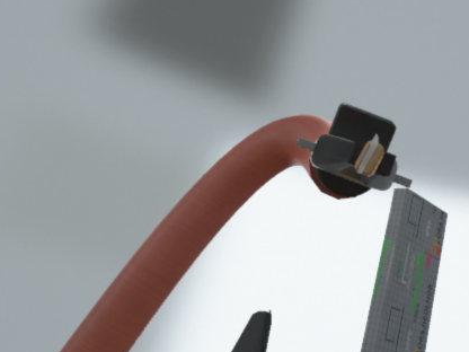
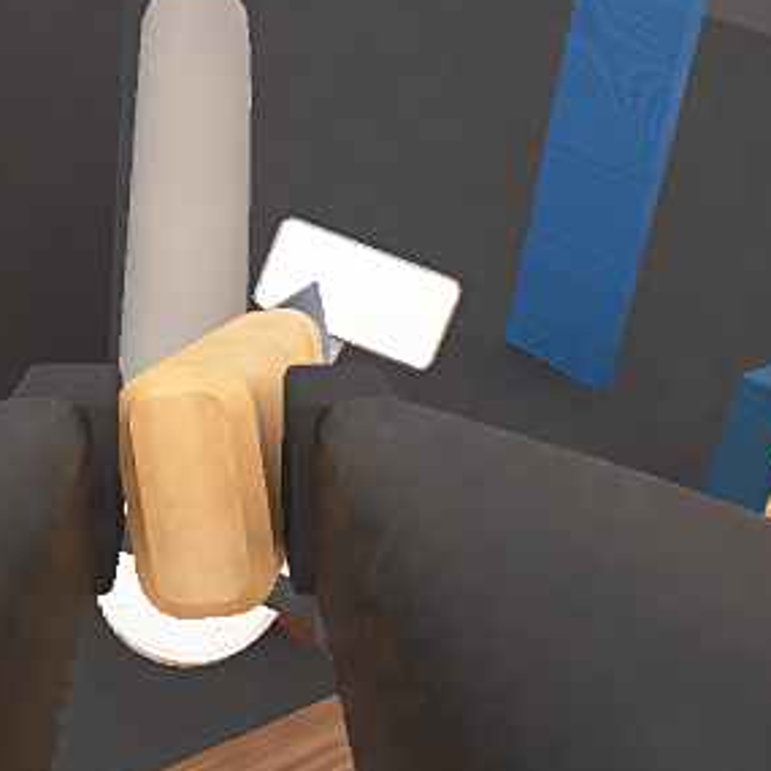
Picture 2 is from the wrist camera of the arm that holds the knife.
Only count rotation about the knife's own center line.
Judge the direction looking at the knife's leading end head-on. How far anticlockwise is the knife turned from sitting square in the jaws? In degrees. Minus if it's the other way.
-8

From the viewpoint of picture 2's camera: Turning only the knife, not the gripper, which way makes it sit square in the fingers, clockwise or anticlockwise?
Clockwise

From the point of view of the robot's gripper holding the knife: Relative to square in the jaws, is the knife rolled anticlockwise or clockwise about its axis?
Anticlockwise

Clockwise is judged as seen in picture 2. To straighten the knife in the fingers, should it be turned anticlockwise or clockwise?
Clockwise
